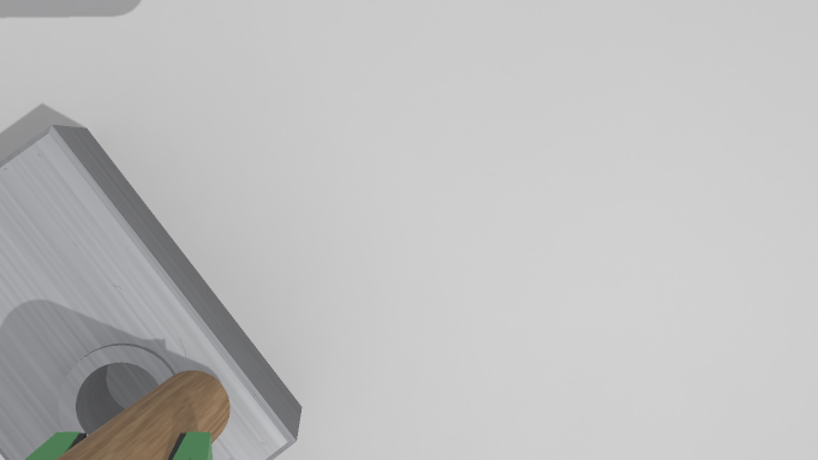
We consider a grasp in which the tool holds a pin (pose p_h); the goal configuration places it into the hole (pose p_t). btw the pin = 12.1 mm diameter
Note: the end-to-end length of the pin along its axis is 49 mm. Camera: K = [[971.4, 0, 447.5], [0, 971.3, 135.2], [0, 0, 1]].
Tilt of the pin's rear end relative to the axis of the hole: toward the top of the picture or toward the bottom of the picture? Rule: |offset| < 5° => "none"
none

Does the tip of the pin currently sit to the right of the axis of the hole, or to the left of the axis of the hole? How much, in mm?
Right, 11.6 mm

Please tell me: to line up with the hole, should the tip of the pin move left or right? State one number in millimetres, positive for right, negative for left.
-11.6

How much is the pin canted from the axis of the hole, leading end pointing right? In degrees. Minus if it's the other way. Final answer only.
6
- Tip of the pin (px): (191,408)
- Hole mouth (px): (119,404)
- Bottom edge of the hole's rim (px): (119,447)
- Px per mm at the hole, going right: 6.5
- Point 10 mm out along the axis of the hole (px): (104,422)
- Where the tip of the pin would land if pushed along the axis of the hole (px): (193,405)
